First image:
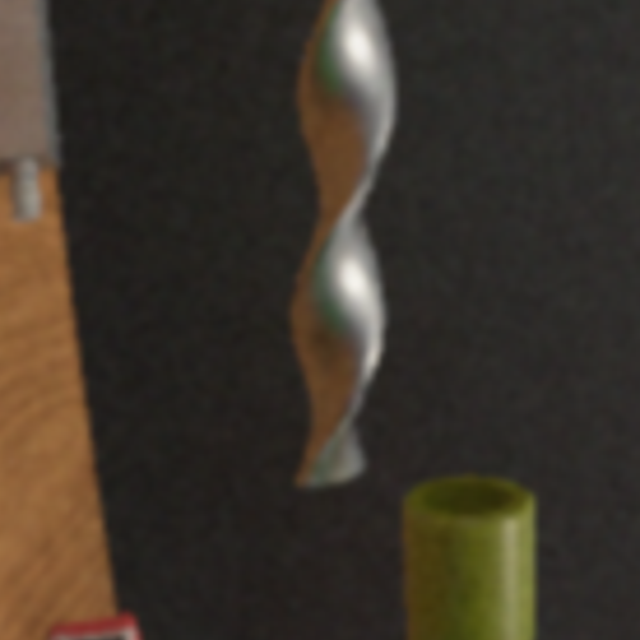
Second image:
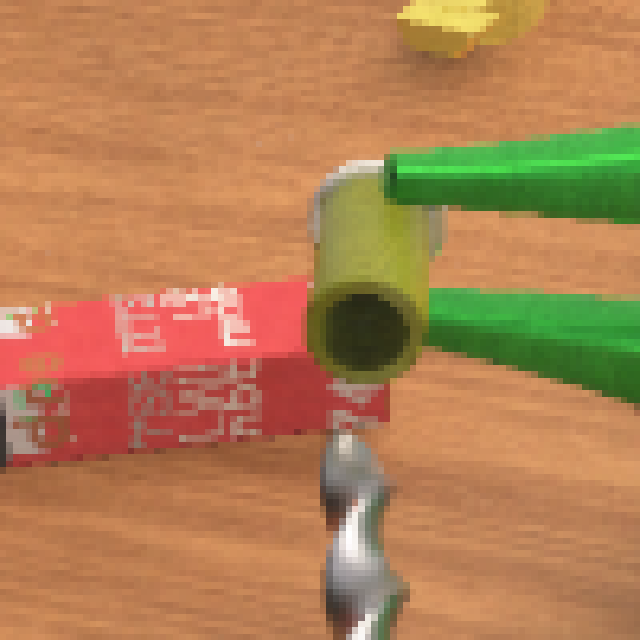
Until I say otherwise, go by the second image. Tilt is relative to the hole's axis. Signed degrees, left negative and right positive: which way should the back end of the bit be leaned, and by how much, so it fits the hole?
-4.4°
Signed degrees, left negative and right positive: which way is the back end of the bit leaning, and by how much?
+4.4°
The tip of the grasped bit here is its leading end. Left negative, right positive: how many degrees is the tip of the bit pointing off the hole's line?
-4.4°
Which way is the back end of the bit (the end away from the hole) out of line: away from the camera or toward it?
Toward it
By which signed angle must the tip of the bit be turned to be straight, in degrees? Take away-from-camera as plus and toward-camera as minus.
-4.9°
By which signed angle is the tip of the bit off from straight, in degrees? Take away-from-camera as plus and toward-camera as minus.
+4.9°
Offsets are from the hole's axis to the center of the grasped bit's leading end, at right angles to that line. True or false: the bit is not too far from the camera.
False
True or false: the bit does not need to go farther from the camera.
True
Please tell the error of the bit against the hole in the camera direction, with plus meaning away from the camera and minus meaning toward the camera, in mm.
+13.1 mm
